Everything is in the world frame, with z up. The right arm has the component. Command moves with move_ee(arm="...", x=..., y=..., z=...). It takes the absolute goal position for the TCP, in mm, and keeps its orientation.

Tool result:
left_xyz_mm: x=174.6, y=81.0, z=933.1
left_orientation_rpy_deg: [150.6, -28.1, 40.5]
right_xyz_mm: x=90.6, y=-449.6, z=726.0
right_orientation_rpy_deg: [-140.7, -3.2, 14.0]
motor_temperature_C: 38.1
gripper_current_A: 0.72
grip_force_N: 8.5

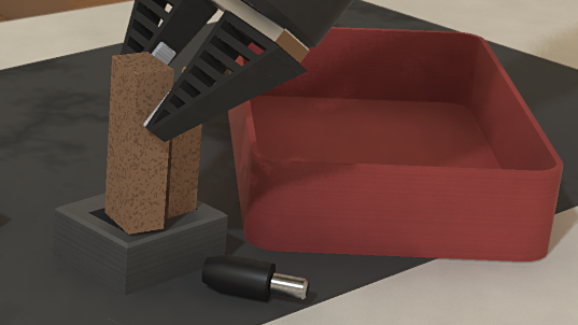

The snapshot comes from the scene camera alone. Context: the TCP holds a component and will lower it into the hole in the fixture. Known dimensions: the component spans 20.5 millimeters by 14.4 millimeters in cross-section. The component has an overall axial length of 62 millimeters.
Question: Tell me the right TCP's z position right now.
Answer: 726.0 mm

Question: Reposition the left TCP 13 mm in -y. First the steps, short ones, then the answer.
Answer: Now at x=174.6, y=81.0, z=933.1
Move by x=0.0, y=-13.0, z=0.0
x: 174.6 + 0.0 = 174.6
y: 81.0 - 13.0 = 68.0
z: 933.1 + 0.0 = 933.1
Answer: move_ee(arm="left", x=174.6, y=68.0, z=933.1)

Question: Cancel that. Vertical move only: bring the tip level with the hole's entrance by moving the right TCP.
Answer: move_ee(arm="right", x=90.6, y=-449.6, z=724.2)

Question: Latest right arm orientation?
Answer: [-140.7, -3.2, 14.0]
